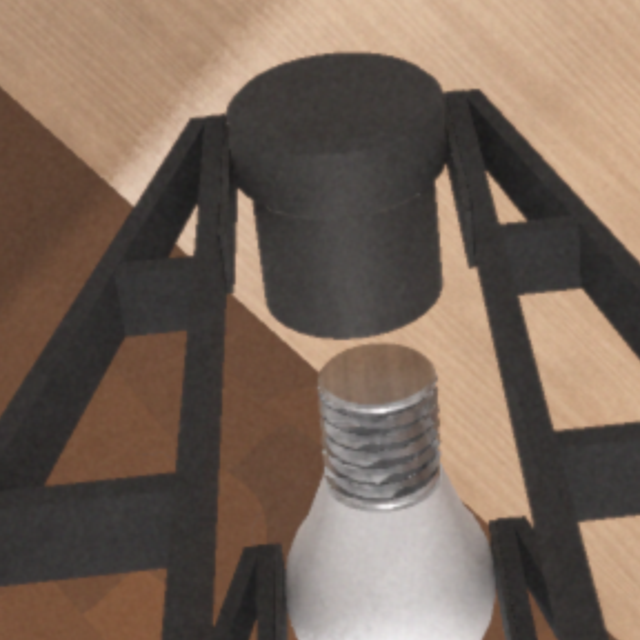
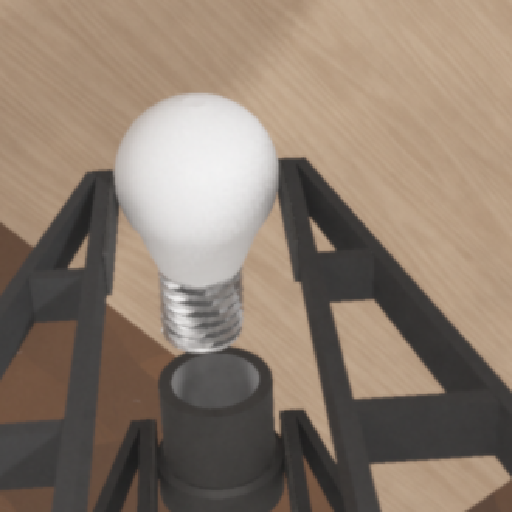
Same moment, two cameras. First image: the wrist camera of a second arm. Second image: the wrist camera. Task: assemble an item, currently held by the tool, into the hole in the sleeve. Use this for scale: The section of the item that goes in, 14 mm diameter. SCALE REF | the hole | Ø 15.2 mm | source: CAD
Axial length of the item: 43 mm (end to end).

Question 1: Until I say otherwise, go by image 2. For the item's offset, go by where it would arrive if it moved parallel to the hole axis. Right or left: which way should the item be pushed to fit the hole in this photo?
It should be pushed to the right.
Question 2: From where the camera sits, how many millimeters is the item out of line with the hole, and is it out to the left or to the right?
1.6 mm, to the left
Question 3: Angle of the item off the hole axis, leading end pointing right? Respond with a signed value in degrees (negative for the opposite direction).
-1.6
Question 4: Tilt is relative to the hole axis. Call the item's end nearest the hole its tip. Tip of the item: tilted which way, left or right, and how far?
1.6° to the left
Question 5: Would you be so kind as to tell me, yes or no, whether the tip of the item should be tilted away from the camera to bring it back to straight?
No
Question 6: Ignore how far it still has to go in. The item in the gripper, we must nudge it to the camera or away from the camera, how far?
Away from the camera, 0.8 mm.
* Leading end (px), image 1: (376, 372)
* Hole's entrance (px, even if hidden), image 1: (354, 287)
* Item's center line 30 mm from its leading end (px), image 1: (390, 583)
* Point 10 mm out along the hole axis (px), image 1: (361, 361)
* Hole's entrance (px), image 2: (215, 379)
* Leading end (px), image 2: (202, 329)
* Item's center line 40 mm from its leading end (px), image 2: (194, 116)
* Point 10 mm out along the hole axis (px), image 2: (212, 331)
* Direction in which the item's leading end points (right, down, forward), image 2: [0.02, 0.89, 0.46]
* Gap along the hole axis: 1.13 cm
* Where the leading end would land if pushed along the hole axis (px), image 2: (206, 383)
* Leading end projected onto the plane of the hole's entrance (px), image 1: (368, 289)
